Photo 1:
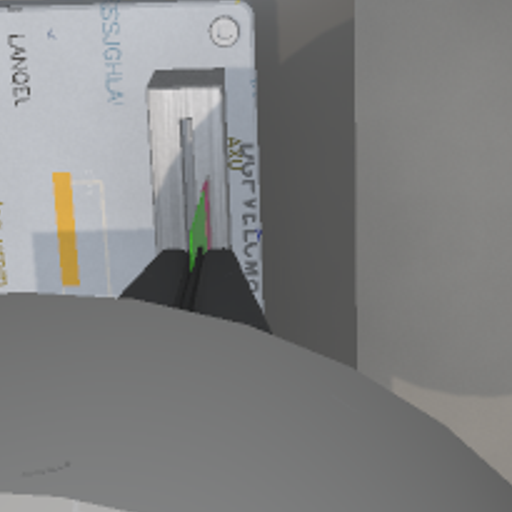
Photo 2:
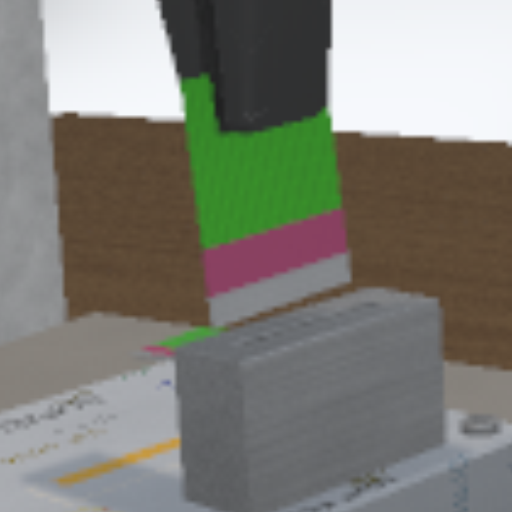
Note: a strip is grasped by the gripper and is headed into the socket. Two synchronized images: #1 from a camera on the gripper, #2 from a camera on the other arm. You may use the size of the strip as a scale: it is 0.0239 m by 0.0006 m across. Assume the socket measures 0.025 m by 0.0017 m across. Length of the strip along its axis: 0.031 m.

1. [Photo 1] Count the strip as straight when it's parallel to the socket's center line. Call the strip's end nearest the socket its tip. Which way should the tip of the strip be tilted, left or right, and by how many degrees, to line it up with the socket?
Left, 2.6 degrees
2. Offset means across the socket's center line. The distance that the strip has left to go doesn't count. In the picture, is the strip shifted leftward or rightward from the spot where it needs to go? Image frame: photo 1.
It's shifted rightward.
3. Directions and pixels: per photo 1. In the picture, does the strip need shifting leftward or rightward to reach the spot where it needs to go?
It needs shifting leftward.
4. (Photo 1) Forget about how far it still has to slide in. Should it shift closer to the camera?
Yes
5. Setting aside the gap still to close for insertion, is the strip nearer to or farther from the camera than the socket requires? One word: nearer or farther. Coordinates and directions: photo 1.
farther
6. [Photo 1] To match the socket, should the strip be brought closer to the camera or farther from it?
Closer
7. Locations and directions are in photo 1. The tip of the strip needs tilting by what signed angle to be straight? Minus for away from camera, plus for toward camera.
-2.5°
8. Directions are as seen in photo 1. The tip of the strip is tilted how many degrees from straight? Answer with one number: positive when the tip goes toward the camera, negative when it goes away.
+2.5°
